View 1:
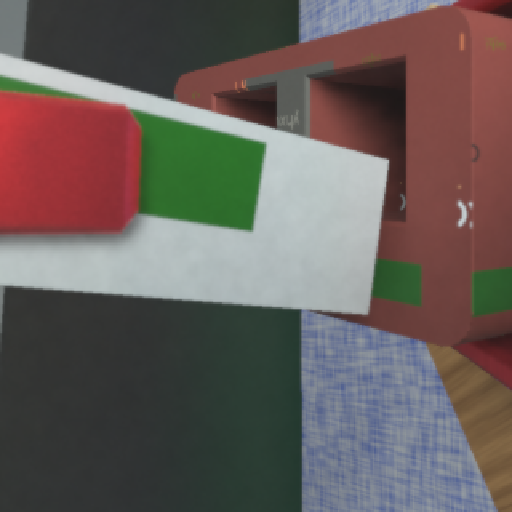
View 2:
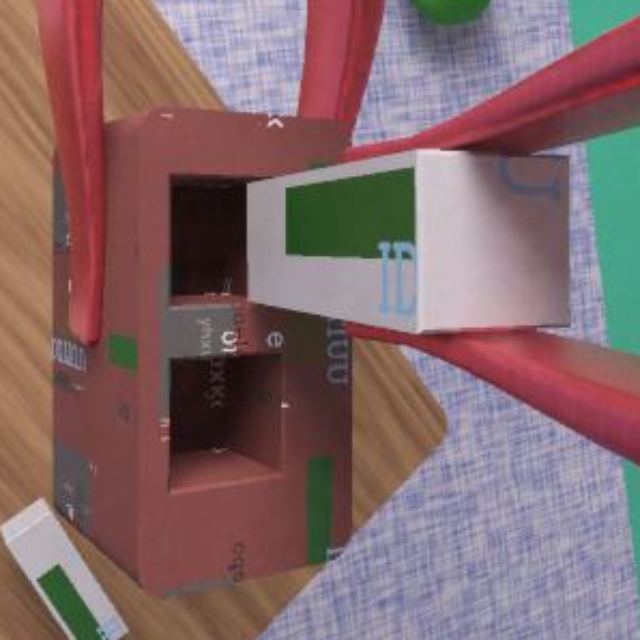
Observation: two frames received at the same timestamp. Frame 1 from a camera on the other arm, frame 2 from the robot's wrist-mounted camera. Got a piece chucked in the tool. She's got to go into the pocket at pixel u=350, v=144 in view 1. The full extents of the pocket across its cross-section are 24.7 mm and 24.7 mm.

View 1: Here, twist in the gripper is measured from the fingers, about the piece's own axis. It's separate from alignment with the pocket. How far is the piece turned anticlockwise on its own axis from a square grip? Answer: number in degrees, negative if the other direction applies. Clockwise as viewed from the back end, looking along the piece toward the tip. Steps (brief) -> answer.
Across its tip, its midline runs from [323, 299] to [342, 165]
Square in the fingers, that would run from [323, 299] to [342, 165]
So it's rolled about 0°
Answer: 0
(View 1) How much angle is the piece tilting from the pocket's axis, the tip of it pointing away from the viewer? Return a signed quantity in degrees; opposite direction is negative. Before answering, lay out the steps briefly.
If it were straight, the piece would be seen about 52° from end-on
It's seen about 51° from end-on
Its back end leans 52 - 51 = 1° toward the viewer, so its tip points away from the viewer
Answer: 1
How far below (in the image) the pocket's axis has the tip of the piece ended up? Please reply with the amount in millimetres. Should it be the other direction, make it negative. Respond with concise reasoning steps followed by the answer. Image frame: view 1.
Tip at [332, 231], pocket at [350, 144]
Gap along the axis ≈ 3.7 mm
Pushed straight in, it lands at [350, 230]
Its miss has a component of 86.3 px toward the bottom of the picture
Scale that way ≈ 5.99 px/mm
Offset = 86.3 / 5.99 = 14.4 mm
Answer: 14.4
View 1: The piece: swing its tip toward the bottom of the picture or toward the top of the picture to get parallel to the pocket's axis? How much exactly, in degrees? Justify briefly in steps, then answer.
Tip at [332, 231]
30 mm back along its center line: [165, 202]
If it were straight, that would be at [161, 242]
The difference has a component of 39.8 px toward the top of the picture
At about 7.31 px/mm, that's 39.8 / 7.31 = 5.4 mm
Its back end leans asin(5.4 / 30) = 10° that way, so its tip points toward the bottom of the picture
Answer: 10 degrees up
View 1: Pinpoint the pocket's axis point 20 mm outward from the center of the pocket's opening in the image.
[247, 140]
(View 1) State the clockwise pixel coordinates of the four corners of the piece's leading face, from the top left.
[302, 166], [388, 165], [368, 309], [284, 290]
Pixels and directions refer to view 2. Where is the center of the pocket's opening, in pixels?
[229, 241]
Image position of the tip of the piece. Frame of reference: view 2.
[301, 242]
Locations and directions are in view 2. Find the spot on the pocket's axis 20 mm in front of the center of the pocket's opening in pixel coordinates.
[280, 242]
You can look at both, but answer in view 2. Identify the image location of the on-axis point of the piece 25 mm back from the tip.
[351, 241]
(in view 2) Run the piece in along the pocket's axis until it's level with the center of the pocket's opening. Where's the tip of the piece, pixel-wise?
[291, 241]
